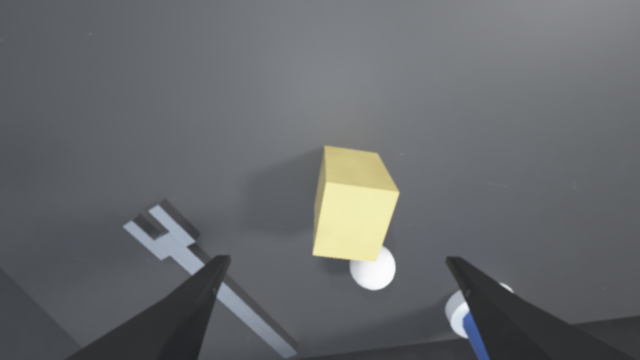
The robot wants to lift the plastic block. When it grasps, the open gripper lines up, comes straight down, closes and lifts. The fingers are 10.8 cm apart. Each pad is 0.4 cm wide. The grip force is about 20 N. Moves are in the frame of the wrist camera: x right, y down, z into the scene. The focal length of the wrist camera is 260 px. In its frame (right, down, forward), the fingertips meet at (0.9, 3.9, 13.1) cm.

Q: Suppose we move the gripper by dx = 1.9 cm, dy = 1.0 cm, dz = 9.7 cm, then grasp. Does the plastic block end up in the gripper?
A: Yes.
